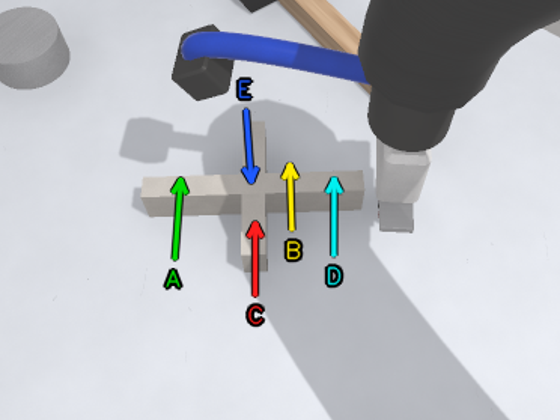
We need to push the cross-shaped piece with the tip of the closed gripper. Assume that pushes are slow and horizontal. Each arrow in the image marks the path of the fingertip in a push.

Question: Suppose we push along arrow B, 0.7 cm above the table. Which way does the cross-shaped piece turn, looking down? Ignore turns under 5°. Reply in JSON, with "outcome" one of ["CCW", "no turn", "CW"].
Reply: {"outcome": "CCW"}
